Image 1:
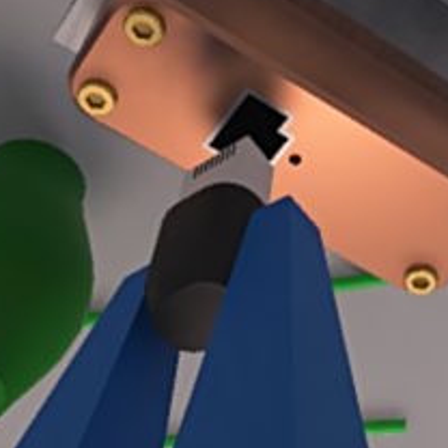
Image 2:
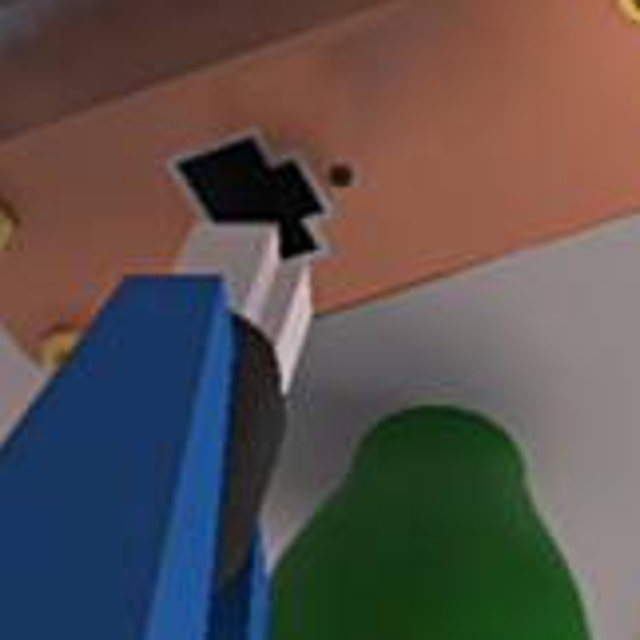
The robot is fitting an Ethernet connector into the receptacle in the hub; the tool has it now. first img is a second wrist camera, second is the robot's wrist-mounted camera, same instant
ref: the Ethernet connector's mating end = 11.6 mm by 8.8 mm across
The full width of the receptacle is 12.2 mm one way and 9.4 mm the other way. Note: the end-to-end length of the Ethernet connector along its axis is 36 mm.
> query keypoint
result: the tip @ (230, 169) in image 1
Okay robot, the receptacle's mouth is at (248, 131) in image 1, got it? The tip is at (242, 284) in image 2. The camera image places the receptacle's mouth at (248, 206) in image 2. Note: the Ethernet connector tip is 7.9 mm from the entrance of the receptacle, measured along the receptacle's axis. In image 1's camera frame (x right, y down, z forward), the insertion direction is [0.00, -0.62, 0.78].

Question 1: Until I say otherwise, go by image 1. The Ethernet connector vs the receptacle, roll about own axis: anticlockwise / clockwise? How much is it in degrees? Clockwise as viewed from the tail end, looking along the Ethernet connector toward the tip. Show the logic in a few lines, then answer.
Across its tip, its midline runs from (211, 148) to (247, 190)
Matched to the receptacle, that would run from (204, 154) to (255, 183)
So it's rolled about 22° clockwise
Final answer: clockwise, 22°
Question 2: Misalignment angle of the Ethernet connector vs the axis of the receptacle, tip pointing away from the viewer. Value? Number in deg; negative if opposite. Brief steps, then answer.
If it were straight, the Ethernet connector would be seen about 38° from end-on
It's seen about 32° from end-on
Its tail end leans 38 - 32 = 6° toward the viewer, so its tip points away from the viewer
Final answer: 6
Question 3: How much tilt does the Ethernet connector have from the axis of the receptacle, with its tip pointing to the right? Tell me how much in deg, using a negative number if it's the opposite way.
-1
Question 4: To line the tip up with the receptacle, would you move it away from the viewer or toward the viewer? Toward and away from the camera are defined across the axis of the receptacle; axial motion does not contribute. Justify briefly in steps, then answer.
Image 1: tip at (230, 169), receptacle at (248, 131)
Image 2: tip at (242, 284), receptacle at (248, 206)
Let g be the gap along the axis, d the offset away from image 1's camera, and s the offset to the right in image 1
s ≈ -1.2 mm
In image 1 it looks 6.2 mm out along the axis: 0.58 g + 0.81 d = 6.2
In image 2 it looks 1.1 mm across the axis (right is positive): 0.85 d + 0.52 s = 1.1
Solving: g = 7.9 mm, d = 2.0 mm
Final answer: toward
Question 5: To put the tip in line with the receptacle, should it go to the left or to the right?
right
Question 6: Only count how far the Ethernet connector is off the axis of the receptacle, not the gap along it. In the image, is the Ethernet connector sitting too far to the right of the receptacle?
No
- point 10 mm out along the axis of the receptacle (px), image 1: (238, 169)
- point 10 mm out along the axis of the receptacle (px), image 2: (231, 277)
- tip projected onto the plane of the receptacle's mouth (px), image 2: (256, 229)
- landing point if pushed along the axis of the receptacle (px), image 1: (237, 139)
